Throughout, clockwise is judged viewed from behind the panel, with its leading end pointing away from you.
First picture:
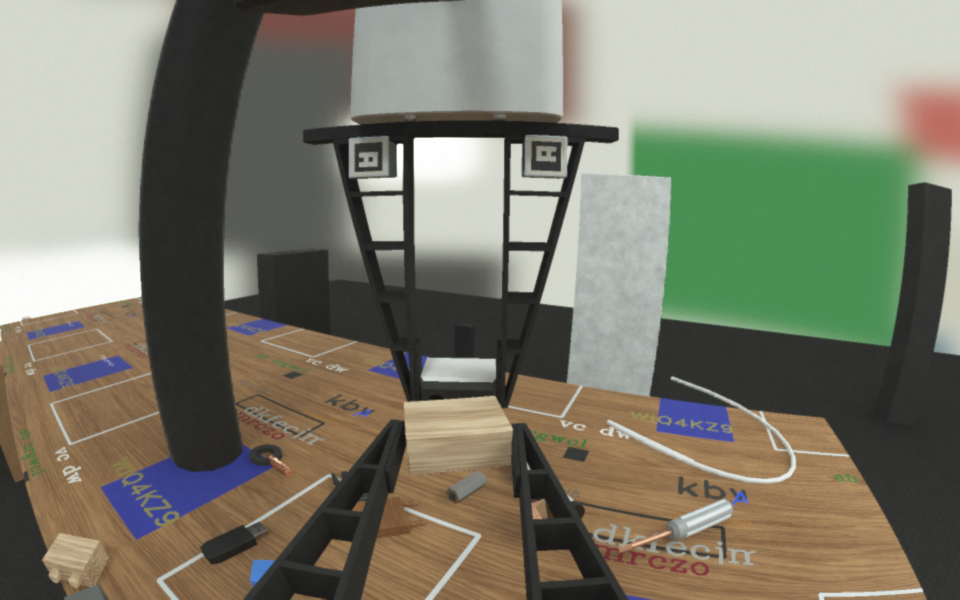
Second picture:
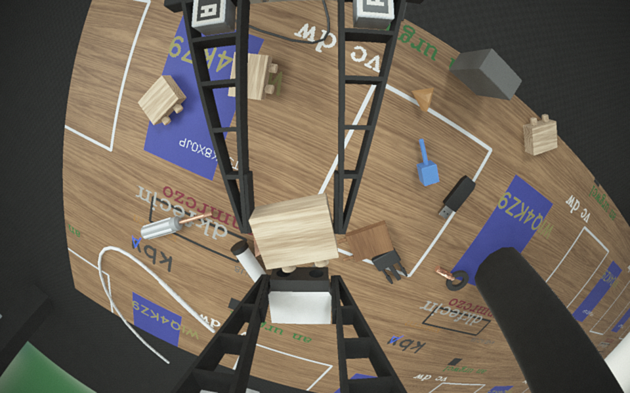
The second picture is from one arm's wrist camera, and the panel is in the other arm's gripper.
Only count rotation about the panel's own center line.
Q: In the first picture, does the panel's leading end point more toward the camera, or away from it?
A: Away
